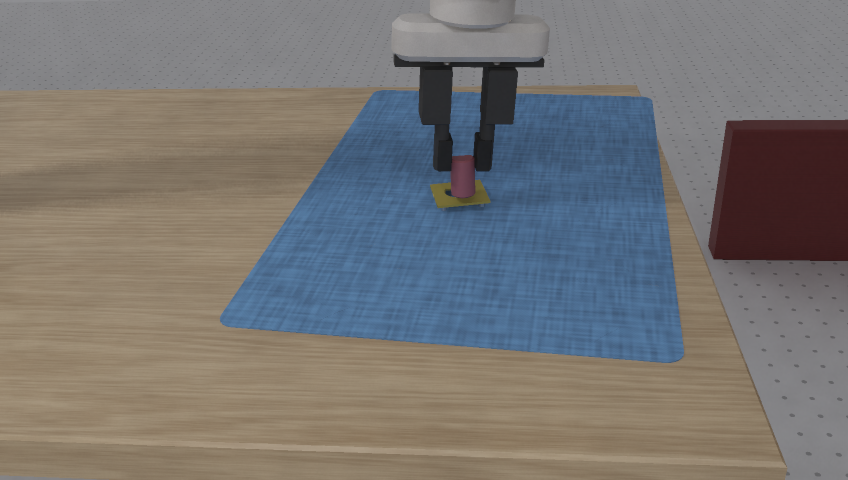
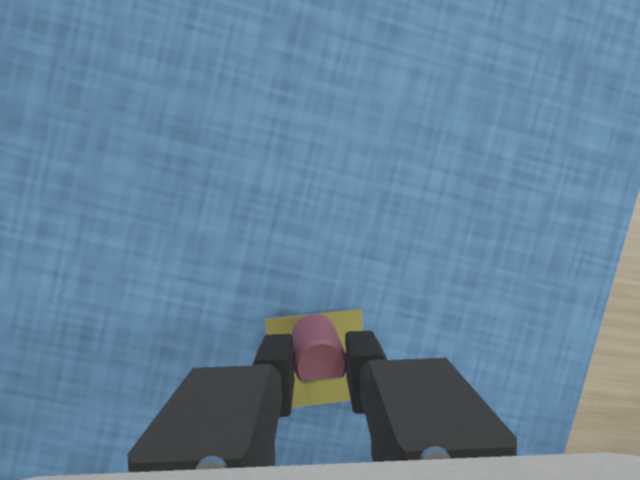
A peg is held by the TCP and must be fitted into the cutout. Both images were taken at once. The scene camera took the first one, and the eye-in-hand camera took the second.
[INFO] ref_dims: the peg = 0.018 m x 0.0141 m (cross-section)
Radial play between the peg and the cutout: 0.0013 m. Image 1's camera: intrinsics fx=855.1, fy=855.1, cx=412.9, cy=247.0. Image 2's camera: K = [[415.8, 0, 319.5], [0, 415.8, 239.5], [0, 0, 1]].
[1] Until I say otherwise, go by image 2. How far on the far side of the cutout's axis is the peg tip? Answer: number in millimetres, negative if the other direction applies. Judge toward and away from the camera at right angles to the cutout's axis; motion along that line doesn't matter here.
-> -15
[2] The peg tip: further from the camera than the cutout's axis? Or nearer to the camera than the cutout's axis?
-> nearer
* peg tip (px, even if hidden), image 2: (313, 334)
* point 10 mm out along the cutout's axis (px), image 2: (321, 375)
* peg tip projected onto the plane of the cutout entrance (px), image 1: (463, 199)
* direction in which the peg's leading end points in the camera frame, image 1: [0.06, 0.90, 0.43]
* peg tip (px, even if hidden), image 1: (463, 194)
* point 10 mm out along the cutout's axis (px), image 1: (458, 179)
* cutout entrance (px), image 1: (458, 191)
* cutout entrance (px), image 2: (318, 366)
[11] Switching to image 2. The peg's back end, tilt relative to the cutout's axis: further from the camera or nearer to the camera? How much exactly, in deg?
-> further, 4°
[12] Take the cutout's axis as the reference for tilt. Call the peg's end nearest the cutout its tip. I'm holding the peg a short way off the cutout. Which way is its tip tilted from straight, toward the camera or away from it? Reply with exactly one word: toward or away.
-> toward
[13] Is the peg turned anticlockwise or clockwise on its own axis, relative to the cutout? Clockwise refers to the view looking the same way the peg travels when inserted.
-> clockwise
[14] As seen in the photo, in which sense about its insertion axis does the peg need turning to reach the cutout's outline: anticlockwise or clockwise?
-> anticlockwise
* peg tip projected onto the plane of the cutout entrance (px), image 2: (313, 331)
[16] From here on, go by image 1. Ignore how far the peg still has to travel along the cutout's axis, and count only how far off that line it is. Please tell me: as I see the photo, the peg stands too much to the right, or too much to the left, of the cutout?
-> Too much to the right
